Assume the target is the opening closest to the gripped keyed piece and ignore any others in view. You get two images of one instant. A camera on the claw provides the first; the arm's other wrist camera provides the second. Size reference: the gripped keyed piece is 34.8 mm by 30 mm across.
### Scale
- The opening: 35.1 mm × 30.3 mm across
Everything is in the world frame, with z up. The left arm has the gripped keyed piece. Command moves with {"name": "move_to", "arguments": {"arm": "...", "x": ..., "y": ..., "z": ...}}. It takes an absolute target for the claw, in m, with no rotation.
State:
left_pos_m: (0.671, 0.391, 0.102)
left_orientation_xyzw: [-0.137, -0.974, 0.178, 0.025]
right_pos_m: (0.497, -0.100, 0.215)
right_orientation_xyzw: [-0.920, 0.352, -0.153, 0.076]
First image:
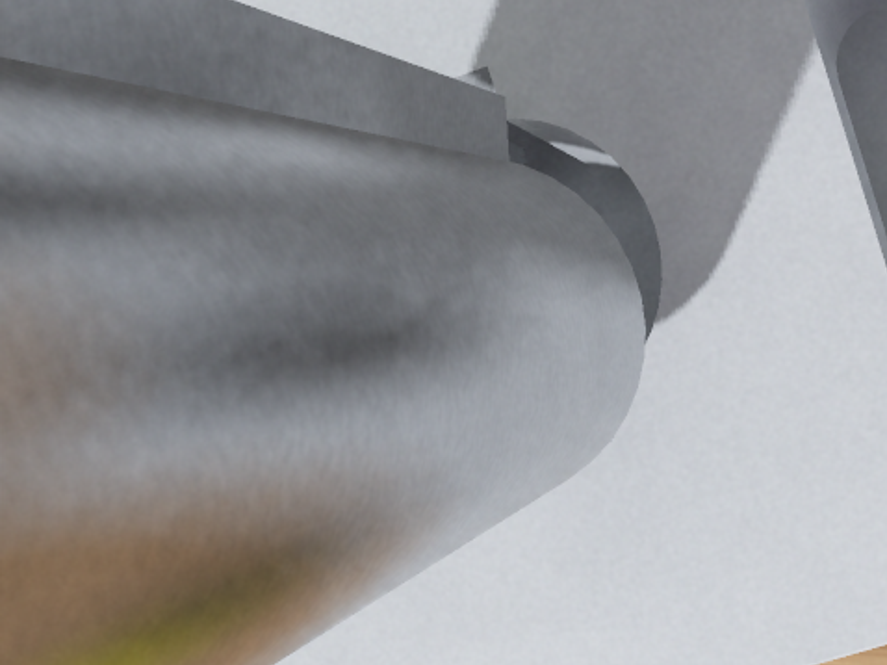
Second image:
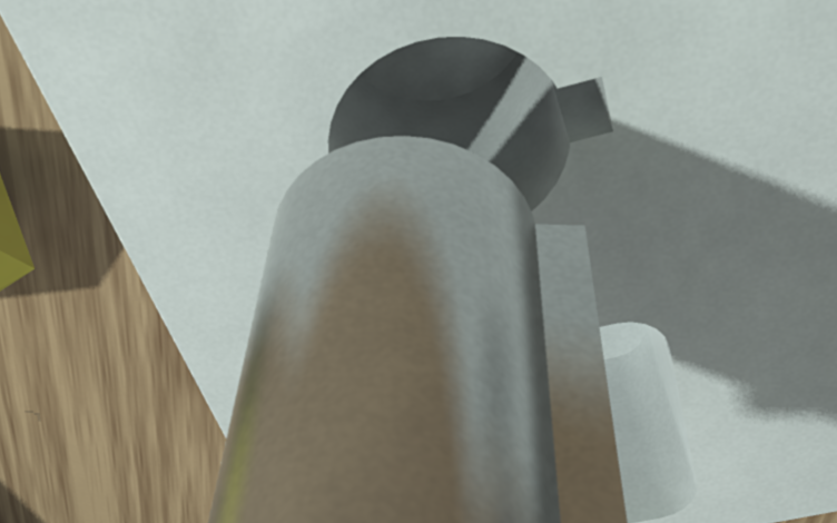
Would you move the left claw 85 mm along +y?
{"name": "move_to", "arguments": {"arm": "left", "x": 0.671, "y": 0.476, "z": 0.102}}
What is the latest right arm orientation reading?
[-0.920, 0.352, -0.153, 0.076]
